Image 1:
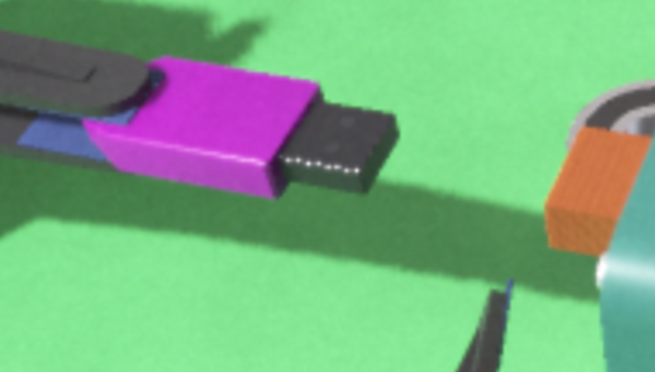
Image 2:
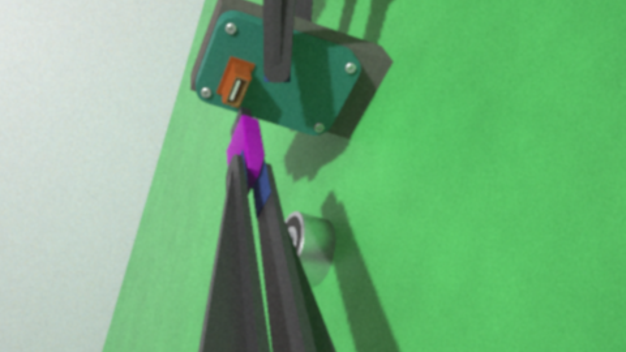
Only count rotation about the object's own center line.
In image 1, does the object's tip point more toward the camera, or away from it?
Toward
